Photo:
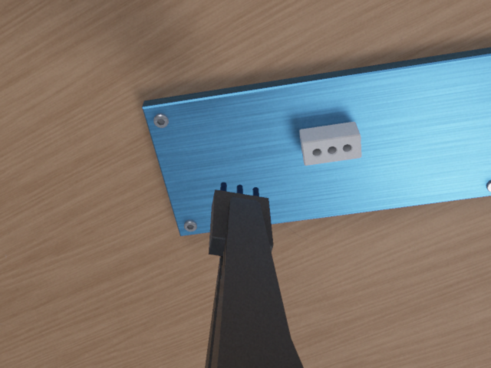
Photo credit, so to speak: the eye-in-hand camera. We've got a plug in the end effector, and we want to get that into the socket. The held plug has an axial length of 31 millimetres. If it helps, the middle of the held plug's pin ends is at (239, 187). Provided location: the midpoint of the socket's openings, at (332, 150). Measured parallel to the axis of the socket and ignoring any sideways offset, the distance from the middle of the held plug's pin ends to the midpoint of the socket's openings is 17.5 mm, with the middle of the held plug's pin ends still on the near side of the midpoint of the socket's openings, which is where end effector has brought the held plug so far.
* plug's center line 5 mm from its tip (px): (239, 195)
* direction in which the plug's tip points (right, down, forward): [-0.01, -0.52, 0.86]
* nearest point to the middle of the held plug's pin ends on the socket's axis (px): (340, 179)
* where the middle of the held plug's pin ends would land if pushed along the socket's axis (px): (239, 157)
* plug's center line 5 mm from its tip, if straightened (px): (239, 196)
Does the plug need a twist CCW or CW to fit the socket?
It needs a 20° twist CCW.
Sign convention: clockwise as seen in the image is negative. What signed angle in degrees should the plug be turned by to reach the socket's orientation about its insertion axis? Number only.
20
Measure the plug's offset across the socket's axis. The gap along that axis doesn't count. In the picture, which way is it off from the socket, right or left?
left
